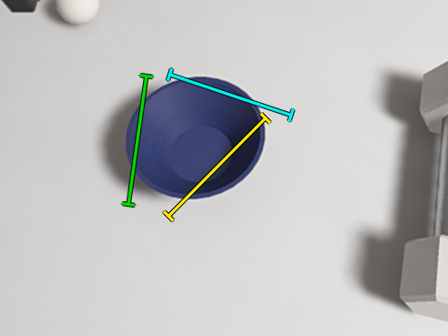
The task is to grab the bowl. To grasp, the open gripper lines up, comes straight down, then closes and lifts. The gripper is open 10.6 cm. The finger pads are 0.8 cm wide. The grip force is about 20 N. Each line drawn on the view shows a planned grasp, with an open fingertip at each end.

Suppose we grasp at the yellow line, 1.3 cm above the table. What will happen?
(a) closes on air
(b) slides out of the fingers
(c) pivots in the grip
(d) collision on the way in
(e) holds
e
